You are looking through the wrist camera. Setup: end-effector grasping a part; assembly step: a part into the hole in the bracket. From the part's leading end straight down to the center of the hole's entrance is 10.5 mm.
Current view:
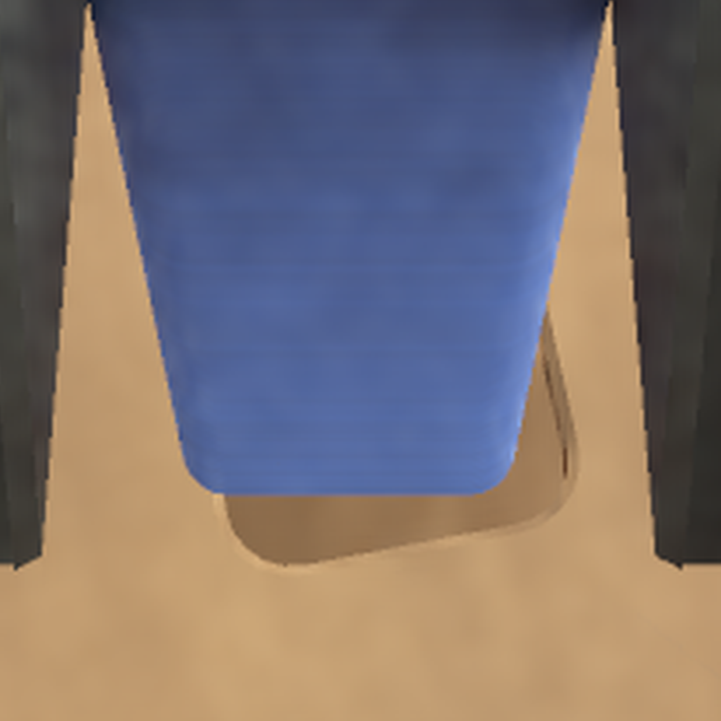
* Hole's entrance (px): (376, 373)
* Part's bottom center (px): (348, 330)
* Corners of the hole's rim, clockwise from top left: (176, 240), (508, 179), (581, 509), (238, 575)
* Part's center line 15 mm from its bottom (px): (348, 194)
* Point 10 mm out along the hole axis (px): (387, 295)
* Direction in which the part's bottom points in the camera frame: [0.00, 0.37, 0.93]
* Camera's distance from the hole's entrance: 12.0 cm
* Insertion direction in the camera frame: [-0.03, 0.38, 0.93]
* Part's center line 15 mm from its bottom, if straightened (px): (364, 189)
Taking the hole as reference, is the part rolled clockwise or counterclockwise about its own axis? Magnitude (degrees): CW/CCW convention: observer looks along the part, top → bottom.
11° clockwise
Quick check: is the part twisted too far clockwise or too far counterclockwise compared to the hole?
clockwise
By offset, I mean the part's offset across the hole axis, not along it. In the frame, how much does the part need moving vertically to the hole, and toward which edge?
1.2 mm, toward the top edge
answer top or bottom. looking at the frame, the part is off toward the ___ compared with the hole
bottom
